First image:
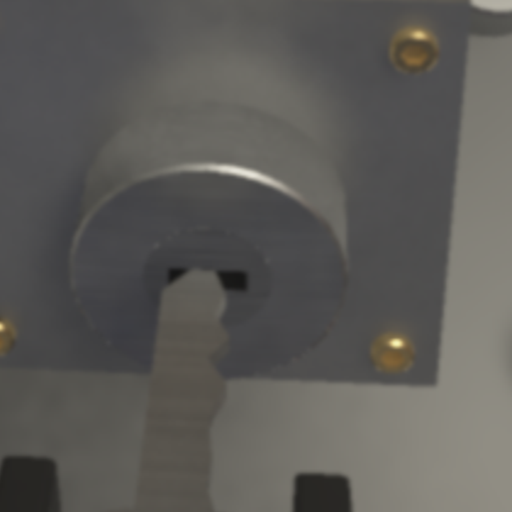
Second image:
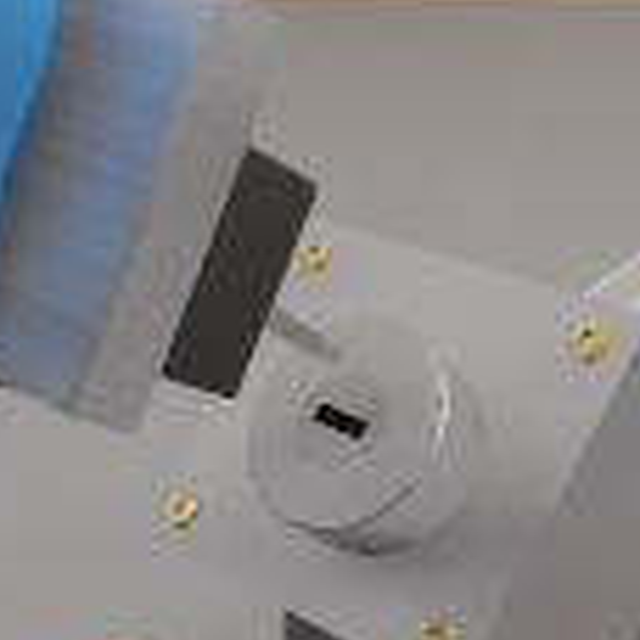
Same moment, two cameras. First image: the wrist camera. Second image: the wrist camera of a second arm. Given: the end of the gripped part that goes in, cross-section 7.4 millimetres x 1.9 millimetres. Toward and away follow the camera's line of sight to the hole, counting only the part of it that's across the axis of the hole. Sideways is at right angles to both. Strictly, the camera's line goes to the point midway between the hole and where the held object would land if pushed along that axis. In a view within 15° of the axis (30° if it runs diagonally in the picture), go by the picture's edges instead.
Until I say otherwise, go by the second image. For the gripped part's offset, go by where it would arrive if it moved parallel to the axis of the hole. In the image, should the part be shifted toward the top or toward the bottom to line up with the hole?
Toward the bottom

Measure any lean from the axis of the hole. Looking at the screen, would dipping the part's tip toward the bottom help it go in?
Yes
